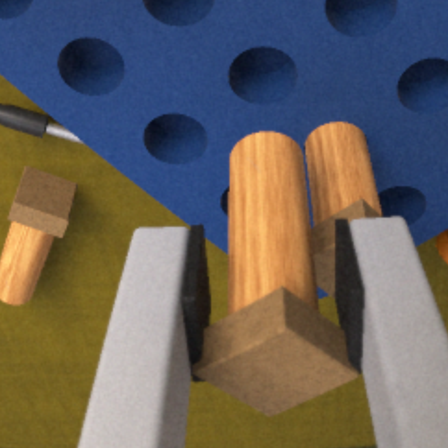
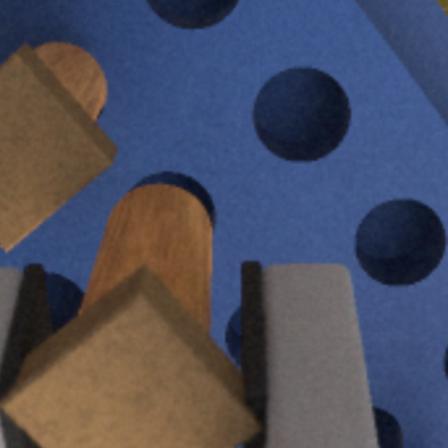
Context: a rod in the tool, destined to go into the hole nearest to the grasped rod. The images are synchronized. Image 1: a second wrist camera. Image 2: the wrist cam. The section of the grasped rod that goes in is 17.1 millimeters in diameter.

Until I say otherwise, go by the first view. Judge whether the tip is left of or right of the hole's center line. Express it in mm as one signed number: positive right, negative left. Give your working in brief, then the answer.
Tip at [266, 157], hole at [262, 76]
Gap along the axis ≈ 25.6 mm
Pushed straight in, it lands at [263, 95]
Its miss has a component of 0.2 px right
Scale that way ≈ 3.87 px/mm
Offset = 0.2 / 3.87 = 0.1 mm
Final answer: 0.1
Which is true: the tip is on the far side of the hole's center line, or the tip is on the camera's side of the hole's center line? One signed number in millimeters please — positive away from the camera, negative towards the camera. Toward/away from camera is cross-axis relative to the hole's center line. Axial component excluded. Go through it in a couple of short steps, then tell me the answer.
The first view: tip at [266, 157], hole at [262, 76]
The second view: tip at [159, 232], hole at [168, 217]
Let g be the gap along the axis, d the offset away from the first view's camera, and s the offset to the right in the first view
s ≈ 0.0 mm
In the first view it looks 19.0 mm out along the axis: 0.55 g + 0.84 d = 19.0
In the second view it looks 2.6 mm out along the axis: 0.32 g - 0.93 d + 0.16 s = 2.6
Solving: g = 25.4 mm, d = 6.0 mm
Final answer: 6.0
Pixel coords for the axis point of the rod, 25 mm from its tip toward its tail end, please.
[269, 234]
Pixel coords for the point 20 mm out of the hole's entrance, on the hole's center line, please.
[264, 122]
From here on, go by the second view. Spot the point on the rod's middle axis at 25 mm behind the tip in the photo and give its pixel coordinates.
[149, 292]
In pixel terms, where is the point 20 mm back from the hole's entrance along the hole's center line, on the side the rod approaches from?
[162, 255]
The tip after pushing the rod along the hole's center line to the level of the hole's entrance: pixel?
[167, 186]
